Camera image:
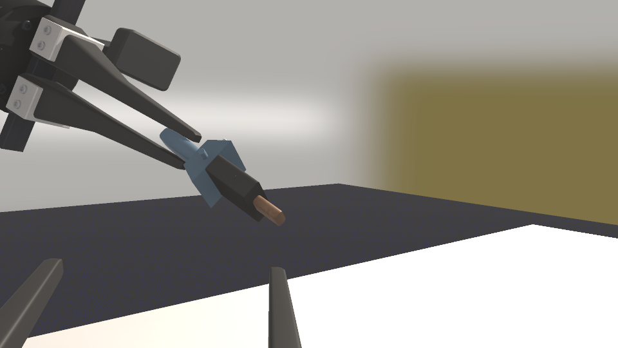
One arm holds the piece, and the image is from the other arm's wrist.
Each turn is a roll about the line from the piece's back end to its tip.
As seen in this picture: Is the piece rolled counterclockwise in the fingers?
No

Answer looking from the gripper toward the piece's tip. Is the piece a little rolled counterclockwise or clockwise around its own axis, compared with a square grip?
Counterclockwise

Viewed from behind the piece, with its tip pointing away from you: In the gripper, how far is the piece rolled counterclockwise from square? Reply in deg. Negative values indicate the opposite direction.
26.8
